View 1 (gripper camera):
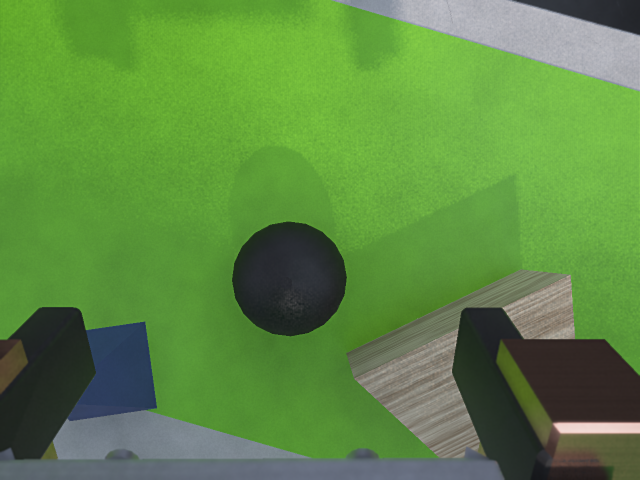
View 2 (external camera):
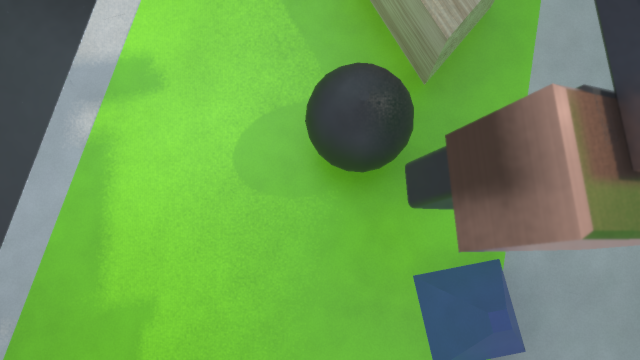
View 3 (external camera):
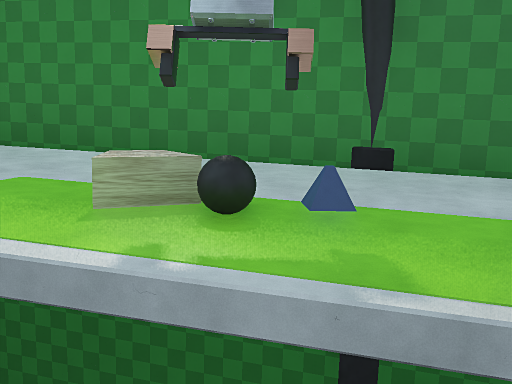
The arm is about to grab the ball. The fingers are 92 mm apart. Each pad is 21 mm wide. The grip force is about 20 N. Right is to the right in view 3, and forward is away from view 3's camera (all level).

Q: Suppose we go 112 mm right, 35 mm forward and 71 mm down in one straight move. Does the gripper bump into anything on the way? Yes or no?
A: No
